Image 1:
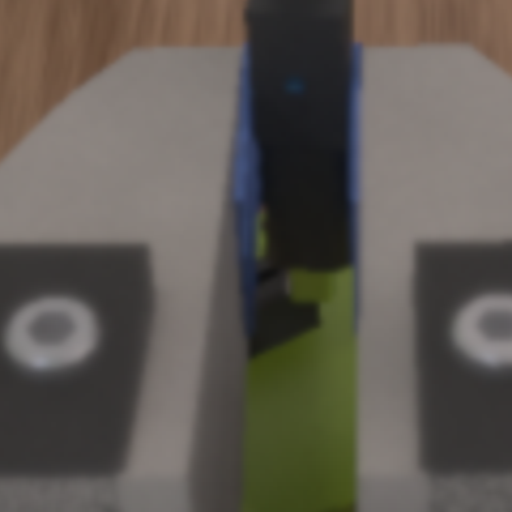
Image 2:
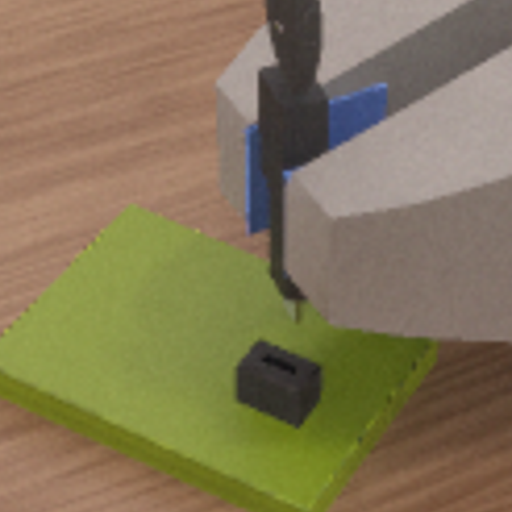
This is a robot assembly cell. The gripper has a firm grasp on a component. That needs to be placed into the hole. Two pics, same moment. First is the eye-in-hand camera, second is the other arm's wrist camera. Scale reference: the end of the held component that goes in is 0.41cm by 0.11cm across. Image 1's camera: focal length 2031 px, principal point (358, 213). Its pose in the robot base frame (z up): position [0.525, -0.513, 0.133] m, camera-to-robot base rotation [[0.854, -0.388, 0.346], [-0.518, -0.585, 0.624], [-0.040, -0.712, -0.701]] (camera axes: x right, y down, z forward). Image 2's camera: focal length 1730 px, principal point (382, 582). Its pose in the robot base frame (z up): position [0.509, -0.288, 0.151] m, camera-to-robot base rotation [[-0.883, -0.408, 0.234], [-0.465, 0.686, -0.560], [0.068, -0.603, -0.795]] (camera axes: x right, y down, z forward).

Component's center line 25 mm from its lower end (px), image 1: (301, 55)
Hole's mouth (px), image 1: (259, 278)
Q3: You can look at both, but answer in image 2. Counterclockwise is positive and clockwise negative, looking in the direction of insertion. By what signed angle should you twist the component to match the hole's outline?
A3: +39°
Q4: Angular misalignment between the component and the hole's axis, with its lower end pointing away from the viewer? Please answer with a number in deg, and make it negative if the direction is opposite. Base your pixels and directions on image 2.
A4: -1
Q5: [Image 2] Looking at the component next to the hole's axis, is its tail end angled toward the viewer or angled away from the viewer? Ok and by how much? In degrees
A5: Away, 1°
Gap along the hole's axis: 2 mm
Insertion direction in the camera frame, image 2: [-0.07, 0.60, 0.80]
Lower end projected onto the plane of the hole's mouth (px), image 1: (312, 313)
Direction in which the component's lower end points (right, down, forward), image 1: [0.01, 0.72, 0.69]
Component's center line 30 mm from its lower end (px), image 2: (293, 89)
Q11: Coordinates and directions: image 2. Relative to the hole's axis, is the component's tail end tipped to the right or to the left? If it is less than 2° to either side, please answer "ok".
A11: ok
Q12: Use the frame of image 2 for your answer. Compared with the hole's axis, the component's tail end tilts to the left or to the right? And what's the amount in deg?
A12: Left, 1°
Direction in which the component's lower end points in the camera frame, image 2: [-0.04, 0.62, 0.79]
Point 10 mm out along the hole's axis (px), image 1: (249, 191)
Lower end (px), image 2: (293, 312)
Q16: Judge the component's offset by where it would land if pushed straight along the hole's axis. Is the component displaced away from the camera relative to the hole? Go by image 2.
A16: Yes
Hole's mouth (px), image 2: (279, 363)
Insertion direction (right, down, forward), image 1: [0.04, 0.71, 0.70]
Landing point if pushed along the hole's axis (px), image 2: (292, 326)
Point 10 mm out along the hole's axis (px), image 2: (281, 297)
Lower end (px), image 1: (311, 296)
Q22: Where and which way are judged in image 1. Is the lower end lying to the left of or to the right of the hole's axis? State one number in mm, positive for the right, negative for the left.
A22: 4
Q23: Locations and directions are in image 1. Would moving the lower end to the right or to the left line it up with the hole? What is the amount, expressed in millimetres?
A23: Left, 4 mm
